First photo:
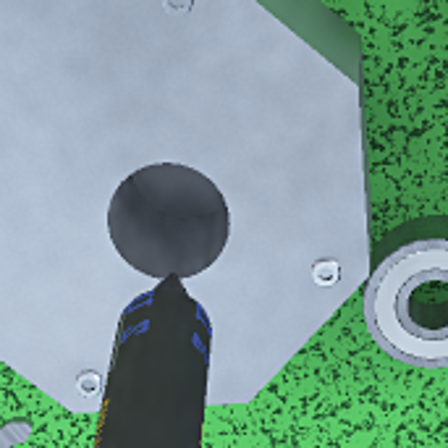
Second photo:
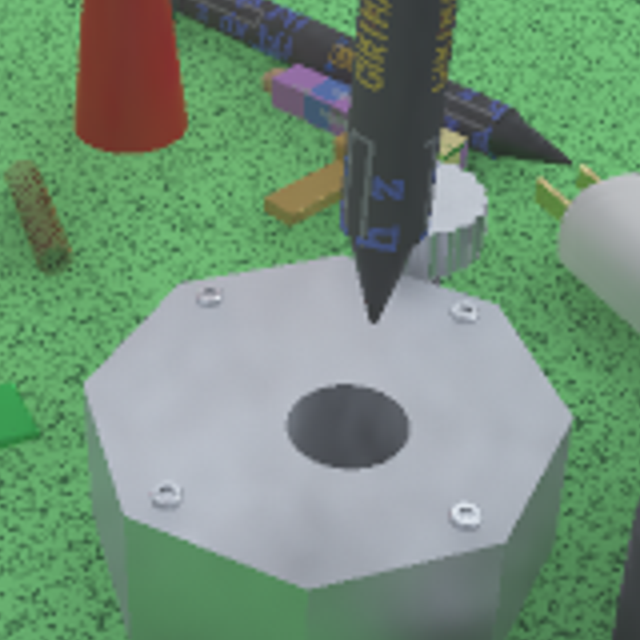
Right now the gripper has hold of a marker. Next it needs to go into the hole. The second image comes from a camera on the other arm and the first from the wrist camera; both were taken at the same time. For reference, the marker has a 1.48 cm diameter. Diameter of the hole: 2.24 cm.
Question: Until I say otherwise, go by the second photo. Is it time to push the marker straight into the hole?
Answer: No. Swing the marker's tail end 2° to the left and 2° further from the camera, pivoting on its leading end. Shift the marker 3.5 mm to the left. Then guide it straight in.
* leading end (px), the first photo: (173, 276)
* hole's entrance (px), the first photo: (168, 222)
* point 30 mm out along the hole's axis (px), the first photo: (147, 288)
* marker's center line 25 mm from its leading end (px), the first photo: (163, 343)
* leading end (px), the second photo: (373, 321)
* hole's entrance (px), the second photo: (348, 425)
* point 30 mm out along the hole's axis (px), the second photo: (354, 294)
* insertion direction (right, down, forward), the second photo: [-0.03, 0.84, 0.54]
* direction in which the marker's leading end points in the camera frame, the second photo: [-0.07, 0.82, 0.57]
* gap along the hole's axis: 25.6 mm
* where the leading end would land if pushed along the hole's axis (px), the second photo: (367, 432)
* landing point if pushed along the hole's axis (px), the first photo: (189, 221)

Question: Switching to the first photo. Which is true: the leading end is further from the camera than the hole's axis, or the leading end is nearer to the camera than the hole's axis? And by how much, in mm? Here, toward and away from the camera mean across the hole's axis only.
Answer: 1.5 mm nearer
